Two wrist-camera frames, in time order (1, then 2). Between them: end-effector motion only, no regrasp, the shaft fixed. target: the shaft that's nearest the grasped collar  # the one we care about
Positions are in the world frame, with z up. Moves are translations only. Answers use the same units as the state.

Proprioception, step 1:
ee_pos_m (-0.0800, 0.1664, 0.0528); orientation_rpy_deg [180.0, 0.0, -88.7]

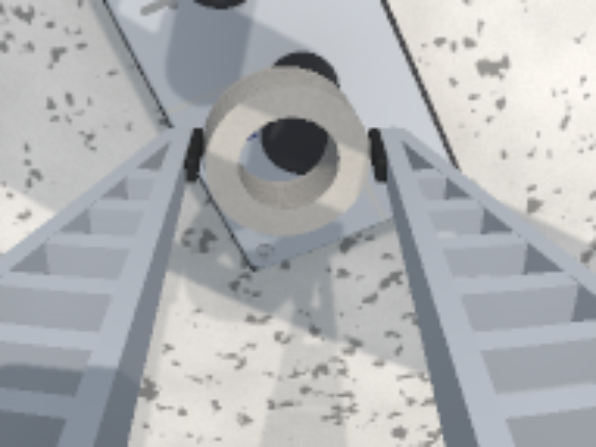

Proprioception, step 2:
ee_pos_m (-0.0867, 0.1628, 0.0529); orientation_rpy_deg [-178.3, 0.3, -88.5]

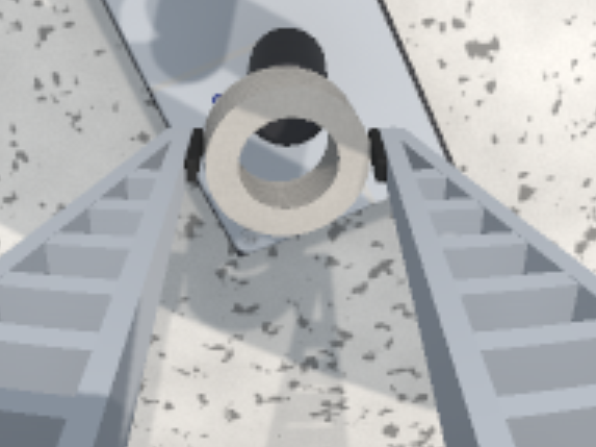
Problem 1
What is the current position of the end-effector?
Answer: (-0.0867, 0.1628, 0.0529)

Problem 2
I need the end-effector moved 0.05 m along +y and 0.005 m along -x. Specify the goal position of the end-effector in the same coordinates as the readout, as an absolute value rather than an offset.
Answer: (-0.0917, 0.2128, 0.0529)

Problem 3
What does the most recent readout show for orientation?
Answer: [-178.3, 0.3, -88.5]
